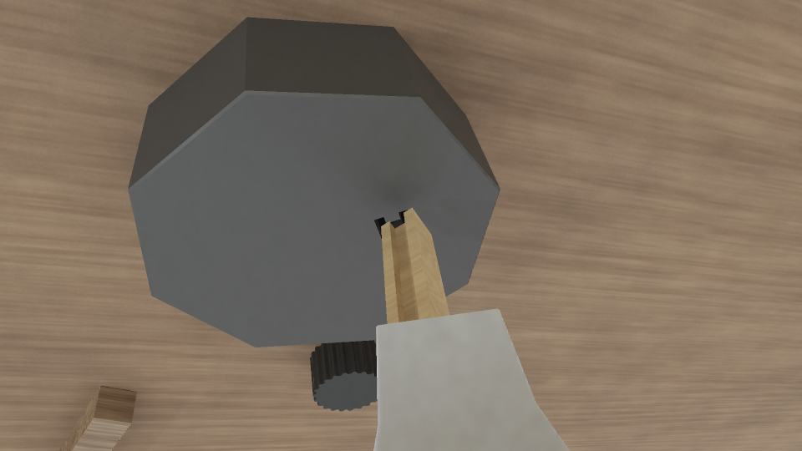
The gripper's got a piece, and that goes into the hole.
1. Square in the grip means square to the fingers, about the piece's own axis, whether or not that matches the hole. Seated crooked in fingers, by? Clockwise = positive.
-26°
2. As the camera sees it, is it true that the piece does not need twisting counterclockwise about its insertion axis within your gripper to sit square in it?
Yes
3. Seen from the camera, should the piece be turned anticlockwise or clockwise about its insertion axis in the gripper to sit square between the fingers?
Clockwise
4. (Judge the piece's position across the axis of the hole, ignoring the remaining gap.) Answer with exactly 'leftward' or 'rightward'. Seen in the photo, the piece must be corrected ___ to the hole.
leftward
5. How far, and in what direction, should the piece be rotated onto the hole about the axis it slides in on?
17 degrees clockwise
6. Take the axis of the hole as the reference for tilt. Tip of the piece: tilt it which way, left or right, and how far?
3° to the left
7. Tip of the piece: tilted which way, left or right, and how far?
3° to the right
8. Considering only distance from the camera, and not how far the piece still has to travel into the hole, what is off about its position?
It is too close to the camera
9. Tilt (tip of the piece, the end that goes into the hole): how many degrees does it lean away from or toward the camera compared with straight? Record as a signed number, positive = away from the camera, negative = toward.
18°
